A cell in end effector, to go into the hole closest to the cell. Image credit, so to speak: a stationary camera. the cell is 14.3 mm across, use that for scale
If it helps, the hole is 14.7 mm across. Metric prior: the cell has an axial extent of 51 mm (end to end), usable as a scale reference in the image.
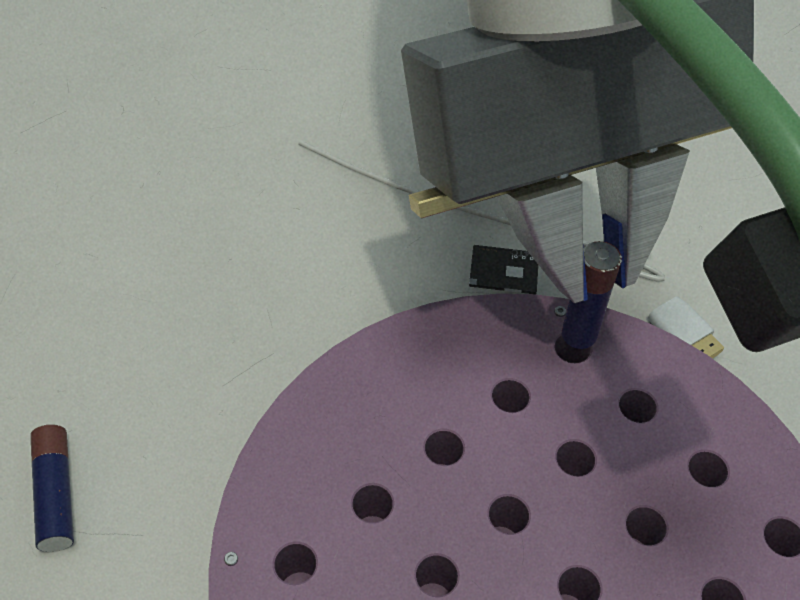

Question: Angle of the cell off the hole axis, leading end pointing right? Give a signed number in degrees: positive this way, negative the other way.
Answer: 1
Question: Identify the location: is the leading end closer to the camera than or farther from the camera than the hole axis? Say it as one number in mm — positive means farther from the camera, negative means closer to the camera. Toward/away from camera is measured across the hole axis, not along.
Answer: 0.8
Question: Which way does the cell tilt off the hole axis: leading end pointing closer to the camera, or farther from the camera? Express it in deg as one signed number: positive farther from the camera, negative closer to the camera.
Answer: -1
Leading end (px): (579,334)
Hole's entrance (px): (572,347)
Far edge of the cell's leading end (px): (583,320)
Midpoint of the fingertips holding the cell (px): (597,288)
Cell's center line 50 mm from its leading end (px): (601,255)
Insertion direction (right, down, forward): [-0.03, 0.58, 0.81]
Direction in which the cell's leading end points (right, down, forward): [-0.02, 0.60, 0.80]
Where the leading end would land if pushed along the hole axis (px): (575,346)
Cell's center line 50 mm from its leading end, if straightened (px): (602,257)
